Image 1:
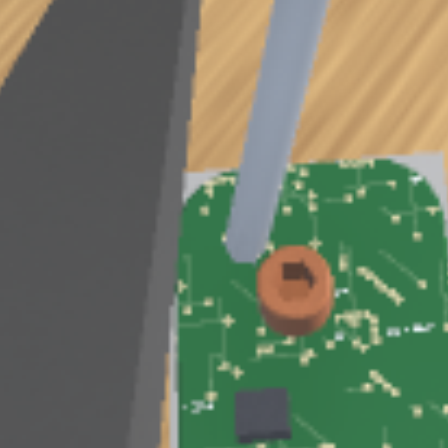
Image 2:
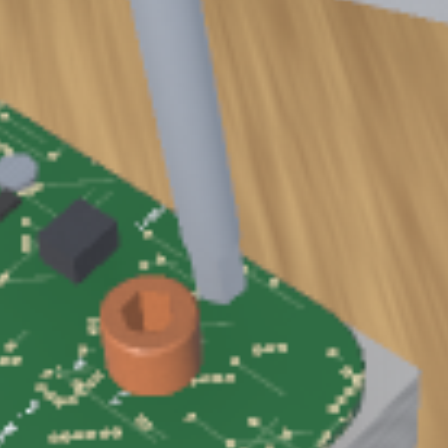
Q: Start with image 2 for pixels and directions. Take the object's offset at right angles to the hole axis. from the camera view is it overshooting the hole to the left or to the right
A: to the right

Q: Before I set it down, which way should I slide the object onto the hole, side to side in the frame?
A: Left

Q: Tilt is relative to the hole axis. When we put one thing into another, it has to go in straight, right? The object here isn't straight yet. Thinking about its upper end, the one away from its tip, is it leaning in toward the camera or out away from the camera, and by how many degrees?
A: In toward the camera, 9 degrees.

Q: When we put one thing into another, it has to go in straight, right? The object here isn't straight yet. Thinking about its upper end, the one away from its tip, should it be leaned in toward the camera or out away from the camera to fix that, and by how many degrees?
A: Out away from the camera, 9 degrees.

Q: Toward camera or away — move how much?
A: 1.1 mm toward the camera.

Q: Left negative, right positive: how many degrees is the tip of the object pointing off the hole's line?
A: 4°

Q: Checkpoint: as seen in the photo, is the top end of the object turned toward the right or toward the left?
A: left

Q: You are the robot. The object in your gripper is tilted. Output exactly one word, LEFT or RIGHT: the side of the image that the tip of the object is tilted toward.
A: RIGHT

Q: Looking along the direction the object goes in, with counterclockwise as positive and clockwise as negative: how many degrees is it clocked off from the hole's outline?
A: -9°

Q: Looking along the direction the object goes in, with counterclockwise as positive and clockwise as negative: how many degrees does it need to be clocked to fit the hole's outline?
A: 9°
